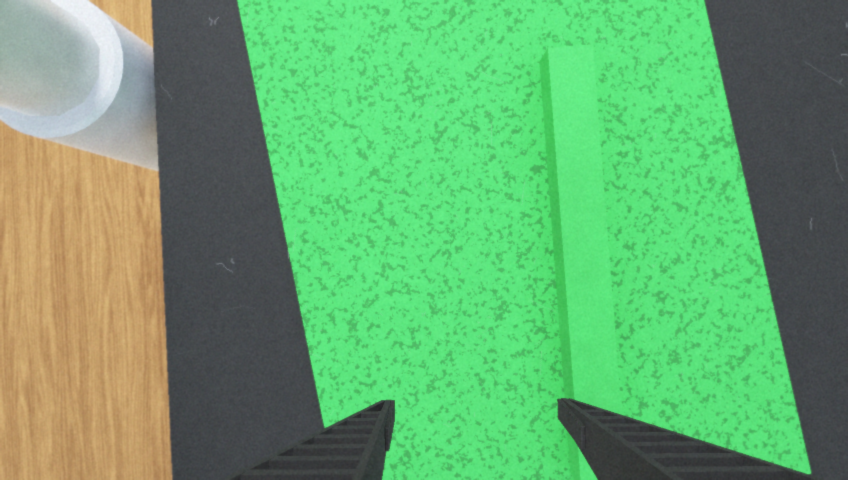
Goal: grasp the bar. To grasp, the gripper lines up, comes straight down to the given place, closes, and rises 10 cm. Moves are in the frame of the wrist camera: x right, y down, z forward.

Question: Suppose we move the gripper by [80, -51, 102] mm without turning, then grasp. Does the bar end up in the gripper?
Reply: Yes
